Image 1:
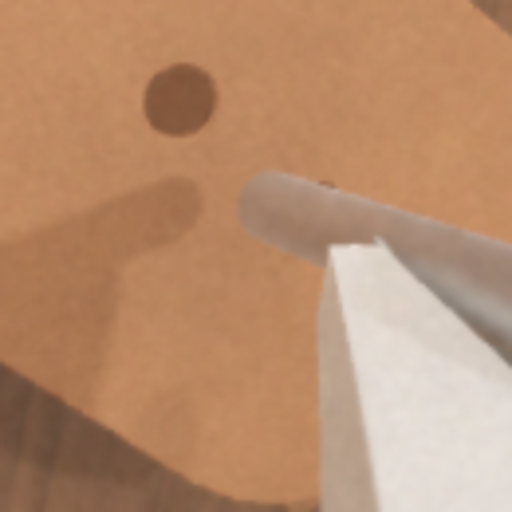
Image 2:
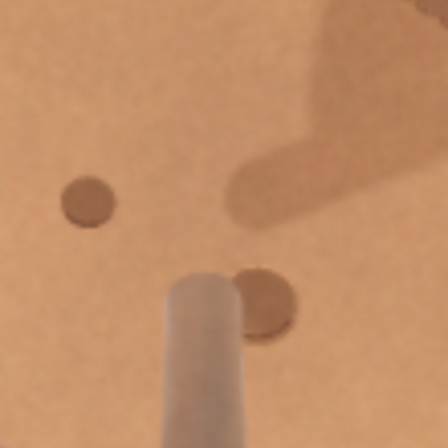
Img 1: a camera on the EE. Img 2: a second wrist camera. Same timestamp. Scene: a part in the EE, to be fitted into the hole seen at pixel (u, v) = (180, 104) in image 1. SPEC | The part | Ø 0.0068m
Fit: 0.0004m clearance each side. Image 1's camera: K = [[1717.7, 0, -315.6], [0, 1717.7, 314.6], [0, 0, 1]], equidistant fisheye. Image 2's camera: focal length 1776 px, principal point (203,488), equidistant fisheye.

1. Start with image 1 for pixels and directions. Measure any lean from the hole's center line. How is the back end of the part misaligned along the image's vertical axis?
Tilted up

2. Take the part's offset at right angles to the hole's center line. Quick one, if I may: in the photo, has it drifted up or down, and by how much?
Down, 5.5 mm

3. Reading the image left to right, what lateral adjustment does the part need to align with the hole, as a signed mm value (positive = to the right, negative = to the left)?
-5.3 mm

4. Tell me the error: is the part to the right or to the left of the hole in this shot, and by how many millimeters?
To the right, 5.3 millimeters
